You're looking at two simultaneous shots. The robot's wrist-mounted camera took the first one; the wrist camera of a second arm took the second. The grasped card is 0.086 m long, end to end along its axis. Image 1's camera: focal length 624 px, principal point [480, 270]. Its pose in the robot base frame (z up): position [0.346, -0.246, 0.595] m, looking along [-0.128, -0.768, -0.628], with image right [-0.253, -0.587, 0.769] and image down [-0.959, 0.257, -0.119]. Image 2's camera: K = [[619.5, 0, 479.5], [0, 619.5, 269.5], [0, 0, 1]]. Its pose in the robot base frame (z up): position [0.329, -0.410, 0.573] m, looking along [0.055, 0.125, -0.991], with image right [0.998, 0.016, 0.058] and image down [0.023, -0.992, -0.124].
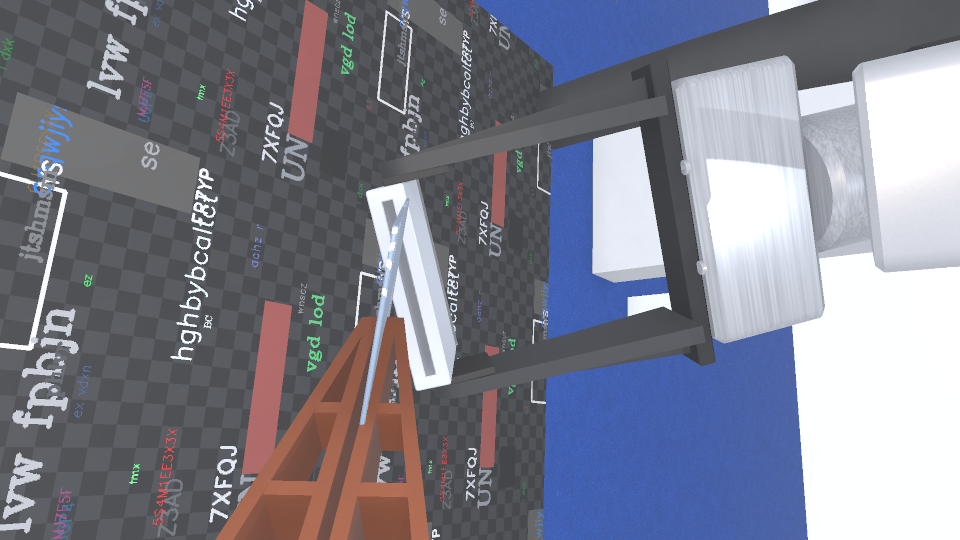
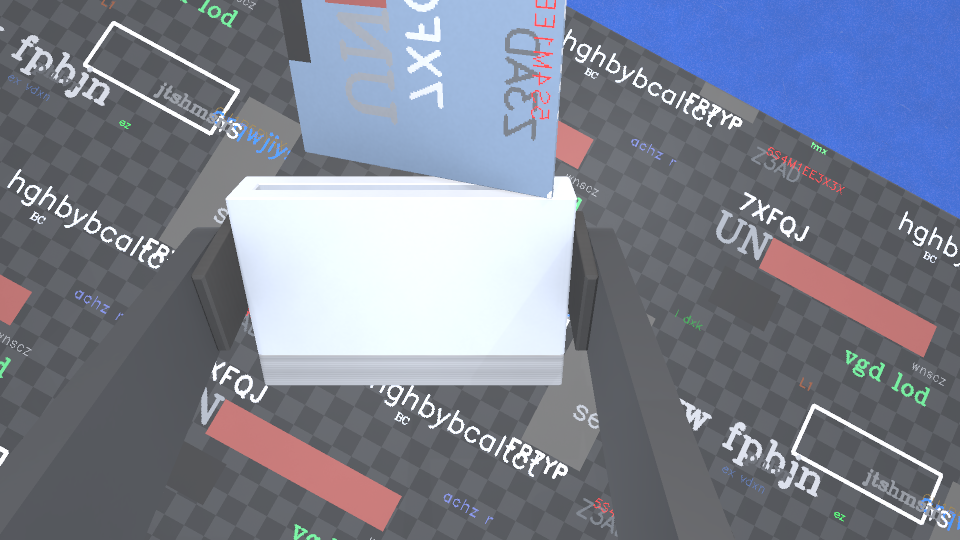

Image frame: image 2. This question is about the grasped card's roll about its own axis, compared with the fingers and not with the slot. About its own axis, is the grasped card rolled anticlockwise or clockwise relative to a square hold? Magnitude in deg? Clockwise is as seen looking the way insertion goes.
clockwise, 10 degrees
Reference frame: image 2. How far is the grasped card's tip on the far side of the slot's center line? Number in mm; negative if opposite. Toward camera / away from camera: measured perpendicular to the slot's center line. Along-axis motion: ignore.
3.9
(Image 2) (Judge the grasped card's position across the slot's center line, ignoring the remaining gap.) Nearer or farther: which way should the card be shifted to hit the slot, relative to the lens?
Nearer
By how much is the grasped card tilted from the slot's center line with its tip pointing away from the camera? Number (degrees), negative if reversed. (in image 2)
6
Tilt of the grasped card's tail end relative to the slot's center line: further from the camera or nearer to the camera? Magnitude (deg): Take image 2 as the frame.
nearer, 6 degrees
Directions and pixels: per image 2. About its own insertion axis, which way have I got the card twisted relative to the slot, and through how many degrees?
Clockwise, through 23 degrees.
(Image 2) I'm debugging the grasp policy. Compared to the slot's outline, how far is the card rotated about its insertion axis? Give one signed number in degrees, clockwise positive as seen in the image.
23°
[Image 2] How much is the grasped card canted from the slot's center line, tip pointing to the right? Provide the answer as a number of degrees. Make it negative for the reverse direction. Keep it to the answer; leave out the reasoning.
1
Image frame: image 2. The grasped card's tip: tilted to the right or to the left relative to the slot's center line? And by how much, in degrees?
right, 1 degree
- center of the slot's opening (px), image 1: [409, 290]
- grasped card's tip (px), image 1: [393, 285]
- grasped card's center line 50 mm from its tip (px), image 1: [382, 327]
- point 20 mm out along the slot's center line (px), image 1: [400, 306]
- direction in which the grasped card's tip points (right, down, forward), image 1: [-0.09, -0.17, 0.98]
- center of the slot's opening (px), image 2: [404, 186]
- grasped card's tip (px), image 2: [420, 173]
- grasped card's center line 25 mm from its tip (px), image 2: [411, 41]
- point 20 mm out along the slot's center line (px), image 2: [397, 79]
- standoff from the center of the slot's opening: 1.1 mm
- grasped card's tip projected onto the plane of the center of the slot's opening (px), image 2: [420, 178]
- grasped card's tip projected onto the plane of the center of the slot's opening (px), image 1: [393, 284]
